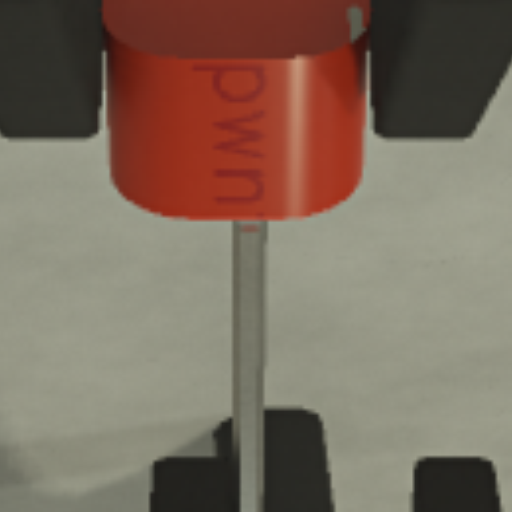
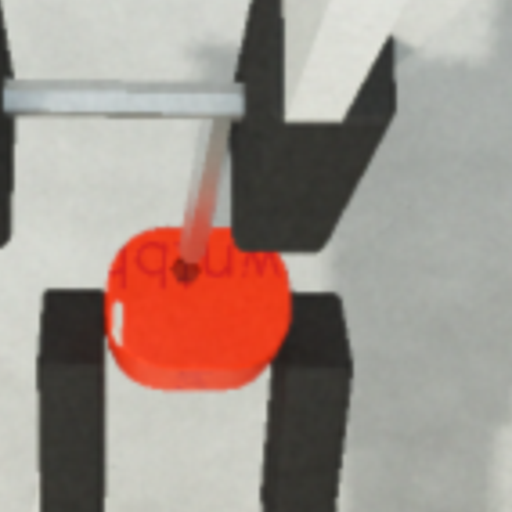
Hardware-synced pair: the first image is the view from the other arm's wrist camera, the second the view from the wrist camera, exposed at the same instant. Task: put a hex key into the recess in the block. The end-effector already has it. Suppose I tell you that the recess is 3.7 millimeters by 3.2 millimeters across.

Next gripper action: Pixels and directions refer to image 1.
It's lined up and straight, so guide it straight in.
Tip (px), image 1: [249, 218]
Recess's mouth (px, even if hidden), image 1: [253, 138]
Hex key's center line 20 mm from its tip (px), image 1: [248, 381]
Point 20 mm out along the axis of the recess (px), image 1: [252, 310]
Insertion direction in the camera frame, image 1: [0.00, -0.84, -0.54]
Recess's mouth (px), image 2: [186, 269]
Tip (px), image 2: [191, 251]
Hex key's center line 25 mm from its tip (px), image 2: [204, 188]
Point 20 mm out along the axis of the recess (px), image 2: [194, 225]
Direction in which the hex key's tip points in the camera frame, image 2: [-0.01, 0.31, 0.95]
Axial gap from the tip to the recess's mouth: 0.90 cm
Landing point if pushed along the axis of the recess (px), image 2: [188, 269]
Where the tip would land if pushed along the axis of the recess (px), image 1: [250, 138]

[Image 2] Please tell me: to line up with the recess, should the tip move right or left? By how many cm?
0.03 cm left
